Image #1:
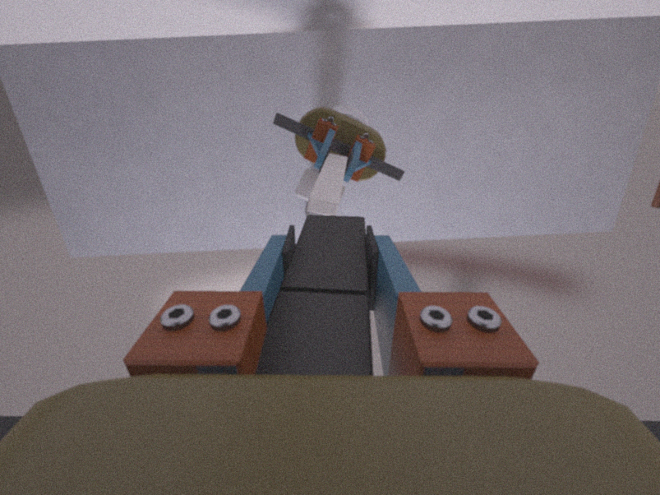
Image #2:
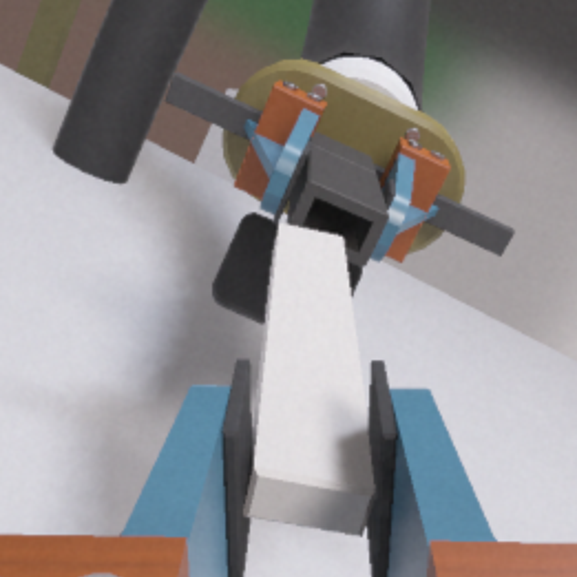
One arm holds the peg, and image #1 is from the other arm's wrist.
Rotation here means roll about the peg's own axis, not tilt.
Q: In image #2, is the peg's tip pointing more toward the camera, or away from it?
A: away
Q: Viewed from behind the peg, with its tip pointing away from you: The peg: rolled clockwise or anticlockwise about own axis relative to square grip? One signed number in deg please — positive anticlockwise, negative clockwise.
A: -12
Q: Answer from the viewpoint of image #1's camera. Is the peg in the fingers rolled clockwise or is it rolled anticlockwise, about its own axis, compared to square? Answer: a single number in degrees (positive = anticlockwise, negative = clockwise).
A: 12
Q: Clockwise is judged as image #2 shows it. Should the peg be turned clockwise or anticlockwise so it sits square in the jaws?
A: anticlockwise
